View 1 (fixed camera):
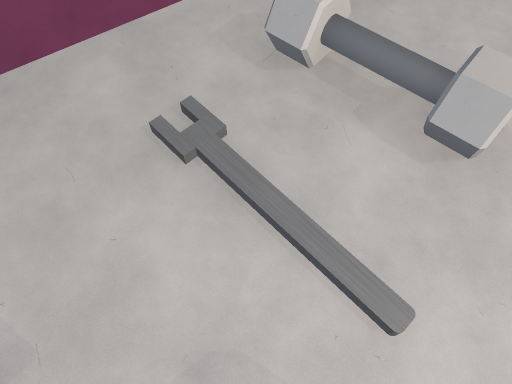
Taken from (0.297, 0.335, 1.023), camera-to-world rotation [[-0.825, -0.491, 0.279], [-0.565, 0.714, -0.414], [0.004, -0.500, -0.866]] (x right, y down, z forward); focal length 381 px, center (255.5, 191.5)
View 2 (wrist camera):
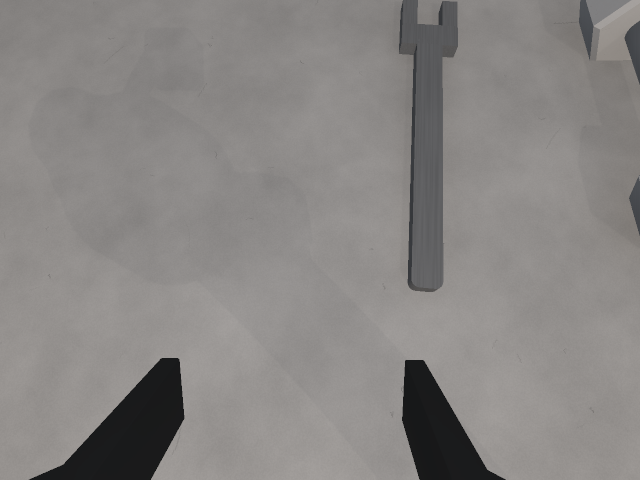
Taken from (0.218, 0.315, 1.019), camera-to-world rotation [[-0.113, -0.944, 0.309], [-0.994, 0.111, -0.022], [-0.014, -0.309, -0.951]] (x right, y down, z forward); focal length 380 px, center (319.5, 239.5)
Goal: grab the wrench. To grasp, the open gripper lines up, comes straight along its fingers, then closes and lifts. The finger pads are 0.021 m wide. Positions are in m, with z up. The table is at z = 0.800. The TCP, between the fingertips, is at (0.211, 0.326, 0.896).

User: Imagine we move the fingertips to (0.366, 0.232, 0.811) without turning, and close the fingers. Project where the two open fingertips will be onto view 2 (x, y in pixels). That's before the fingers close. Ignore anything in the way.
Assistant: (375, 108) and (479, 107)

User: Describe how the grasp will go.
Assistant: It's held firmly, and lifts cleanly.

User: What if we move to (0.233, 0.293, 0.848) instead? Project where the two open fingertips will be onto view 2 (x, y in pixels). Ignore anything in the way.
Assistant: (295, 322) and (447, 323)

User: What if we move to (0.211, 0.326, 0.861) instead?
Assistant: (214, 383) and (385, 385)
